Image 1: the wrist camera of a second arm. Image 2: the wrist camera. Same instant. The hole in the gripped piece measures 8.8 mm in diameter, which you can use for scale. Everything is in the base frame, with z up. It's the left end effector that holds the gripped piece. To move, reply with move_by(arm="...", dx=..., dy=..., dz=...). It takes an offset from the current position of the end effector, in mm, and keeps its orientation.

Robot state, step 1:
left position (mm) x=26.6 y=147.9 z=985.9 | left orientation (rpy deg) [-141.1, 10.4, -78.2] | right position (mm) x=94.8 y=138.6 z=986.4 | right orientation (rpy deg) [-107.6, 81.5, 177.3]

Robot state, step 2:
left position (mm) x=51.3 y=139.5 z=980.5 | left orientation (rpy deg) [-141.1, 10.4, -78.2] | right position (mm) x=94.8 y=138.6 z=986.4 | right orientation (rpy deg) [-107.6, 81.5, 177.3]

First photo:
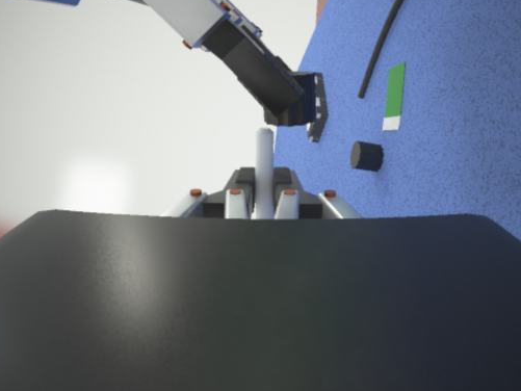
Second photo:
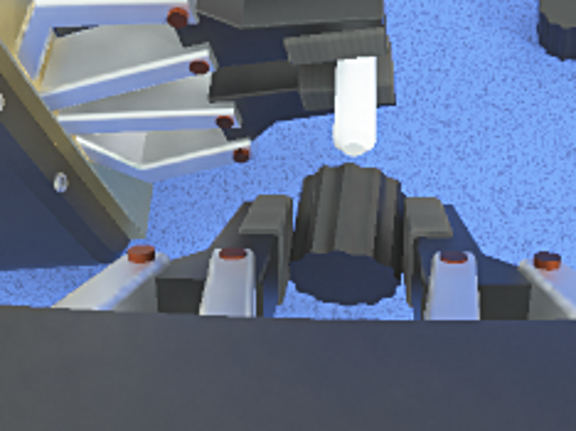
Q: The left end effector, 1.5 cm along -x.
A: move_by(arm="left", dx=-15.0, dy=0.0, dz=0.0)

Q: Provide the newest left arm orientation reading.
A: [-141.1, 10.4, -78.2]
